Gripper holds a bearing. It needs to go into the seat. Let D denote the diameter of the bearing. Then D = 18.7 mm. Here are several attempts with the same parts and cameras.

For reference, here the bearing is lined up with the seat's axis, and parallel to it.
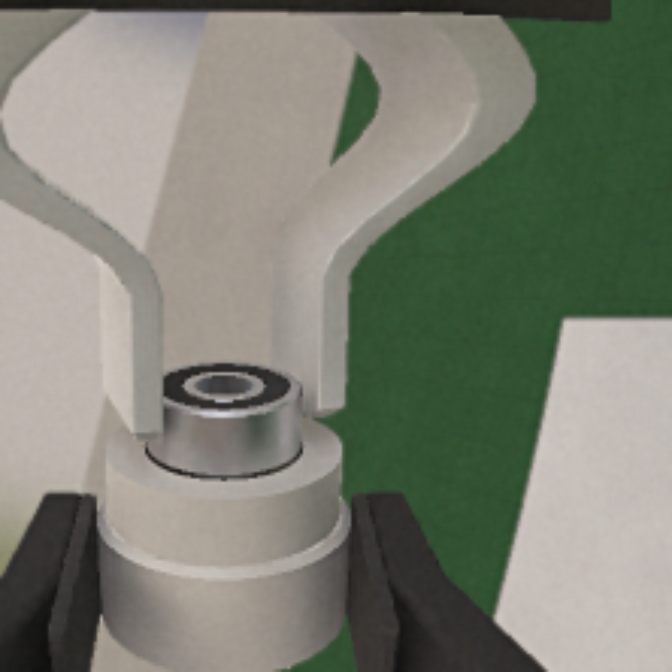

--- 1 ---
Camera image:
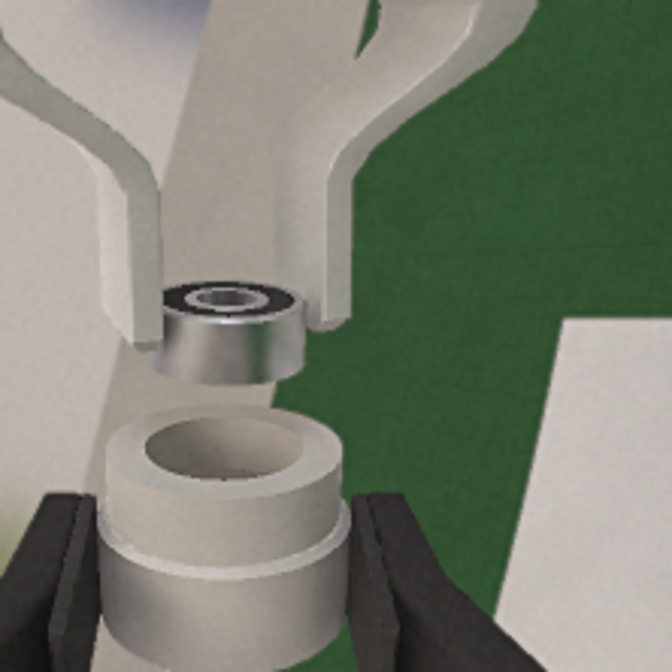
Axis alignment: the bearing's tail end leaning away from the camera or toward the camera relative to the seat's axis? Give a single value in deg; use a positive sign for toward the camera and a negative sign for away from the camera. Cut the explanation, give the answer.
0
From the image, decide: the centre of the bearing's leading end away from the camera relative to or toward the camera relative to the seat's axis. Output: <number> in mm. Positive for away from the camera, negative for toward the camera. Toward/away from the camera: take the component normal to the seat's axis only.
0
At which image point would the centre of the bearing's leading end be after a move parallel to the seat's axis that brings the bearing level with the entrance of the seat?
(225, 447)

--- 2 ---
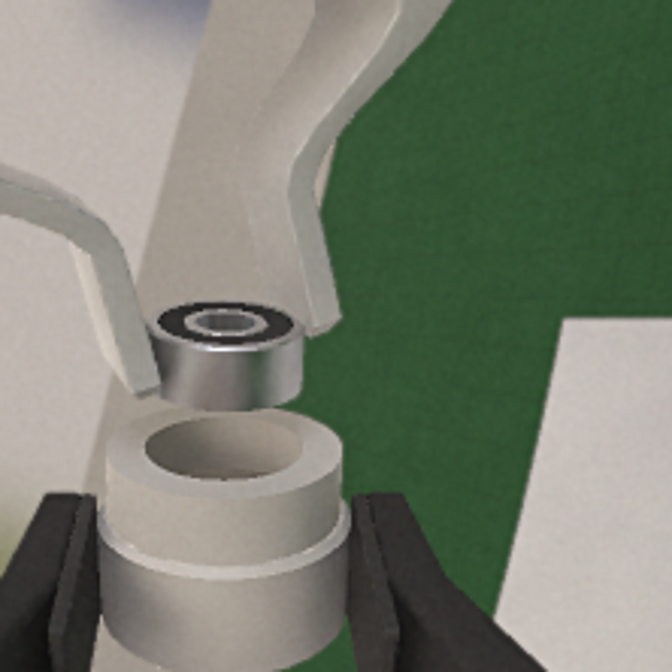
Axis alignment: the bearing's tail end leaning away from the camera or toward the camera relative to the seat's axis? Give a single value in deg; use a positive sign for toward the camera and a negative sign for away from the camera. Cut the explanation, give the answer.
2
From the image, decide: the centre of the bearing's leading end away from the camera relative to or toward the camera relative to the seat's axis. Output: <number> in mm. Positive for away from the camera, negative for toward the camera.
0
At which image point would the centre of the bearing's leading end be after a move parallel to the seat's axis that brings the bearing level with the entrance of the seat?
(223, 445)

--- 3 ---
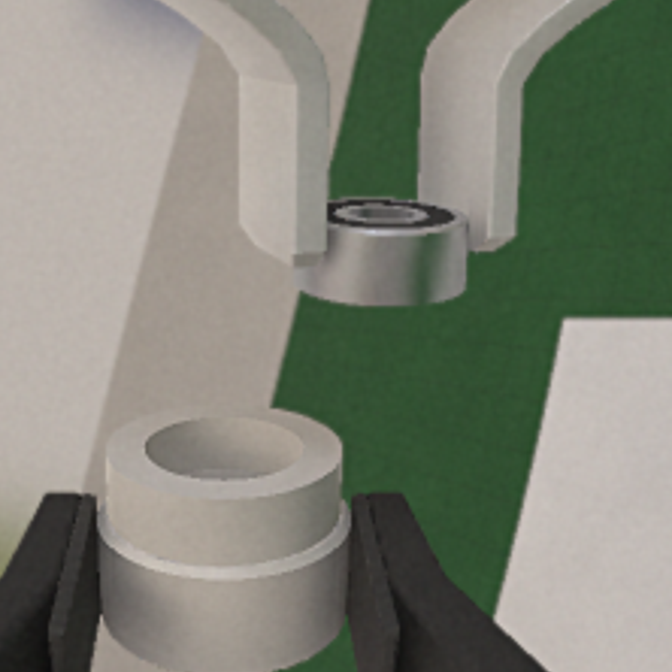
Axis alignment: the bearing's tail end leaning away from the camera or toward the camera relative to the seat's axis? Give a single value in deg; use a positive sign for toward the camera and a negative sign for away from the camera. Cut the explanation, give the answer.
1
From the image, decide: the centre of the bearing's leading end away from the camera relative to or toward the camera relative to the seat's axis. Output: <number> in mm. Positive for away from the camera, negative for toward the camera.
-8
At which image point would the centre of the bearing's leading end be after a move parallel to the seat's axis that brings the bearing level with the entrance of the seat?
(369, 477)

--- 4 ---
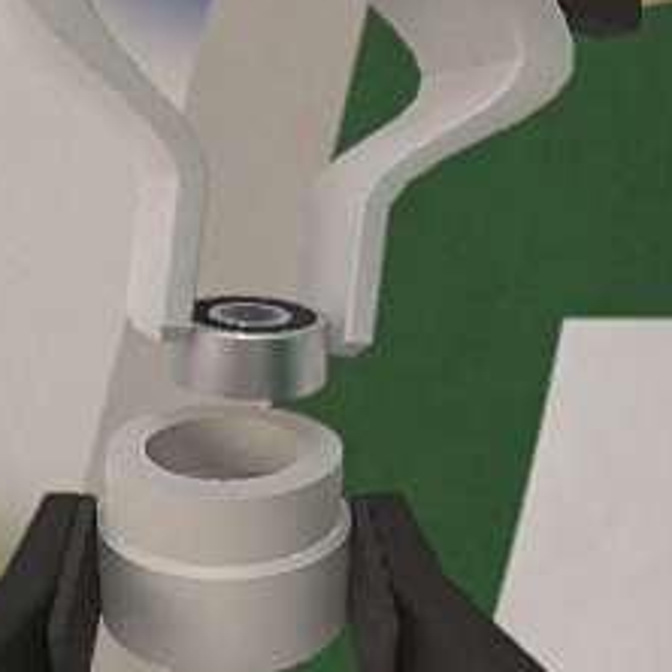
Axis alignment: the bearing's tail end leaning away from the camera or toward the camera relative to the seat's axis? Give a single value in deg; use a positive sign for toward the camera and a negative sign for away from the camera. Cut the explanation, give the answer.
-1
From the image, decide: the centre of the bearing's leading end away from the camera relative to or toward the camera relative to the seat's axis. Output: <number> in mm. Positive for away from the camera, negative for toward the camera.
0
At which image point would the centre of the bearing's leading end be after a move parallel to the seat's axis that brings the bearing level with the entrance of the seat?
(245, 446)

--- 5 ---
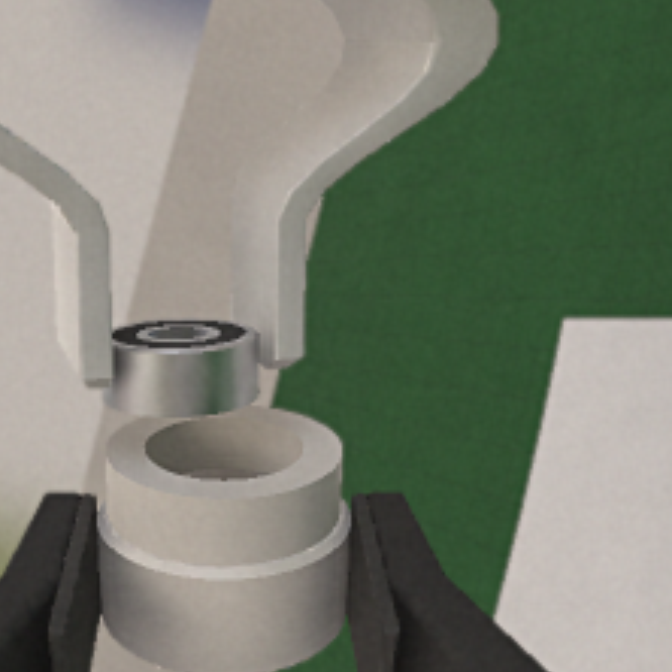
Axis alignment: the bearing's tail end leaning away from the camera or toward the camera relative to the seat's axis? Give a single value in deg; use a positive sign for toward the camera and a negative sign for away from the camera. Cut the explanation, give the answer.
-6
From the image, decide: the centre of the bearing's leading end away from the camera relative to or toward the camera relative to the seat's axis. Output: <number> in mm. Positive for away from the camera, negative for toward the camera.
-2
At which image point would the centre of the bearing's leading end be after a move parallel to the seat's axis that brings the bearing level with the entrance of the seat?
(181, 452)

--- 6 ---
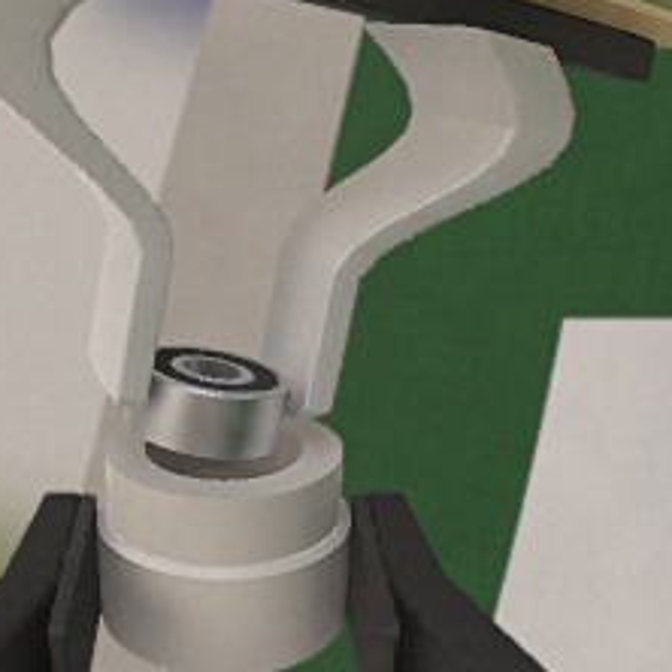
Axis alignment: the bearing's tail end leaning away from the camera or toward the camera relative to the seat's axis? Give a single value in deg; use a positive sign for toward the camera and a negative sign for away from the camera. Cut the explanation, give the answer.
-3
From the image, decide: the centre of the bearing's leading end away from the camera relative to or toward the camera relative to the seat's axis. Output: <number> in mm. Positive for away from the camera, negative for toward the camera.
-2
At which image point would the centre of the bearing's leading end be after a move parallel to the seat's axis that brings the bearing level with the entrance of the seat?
(201, 454)

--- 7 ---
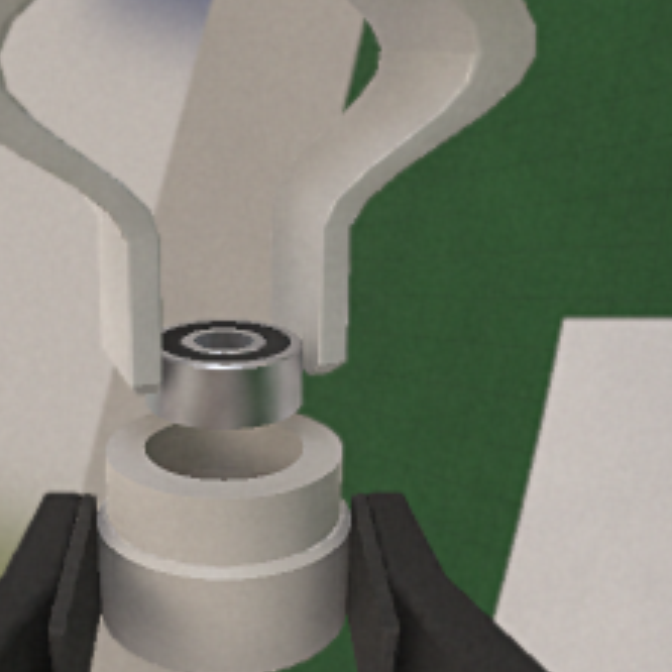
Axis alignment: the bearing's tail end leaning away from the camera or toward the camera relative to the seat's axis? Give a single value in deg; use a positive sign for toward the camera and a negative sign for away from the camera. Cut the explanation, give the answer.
0
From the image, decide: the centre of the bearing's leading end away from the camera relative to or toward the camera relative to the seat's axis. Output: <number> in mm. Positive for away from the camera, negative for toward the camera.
0
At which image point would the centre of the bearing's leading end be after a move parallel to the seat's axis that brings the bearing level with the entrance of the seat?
(223, 445)
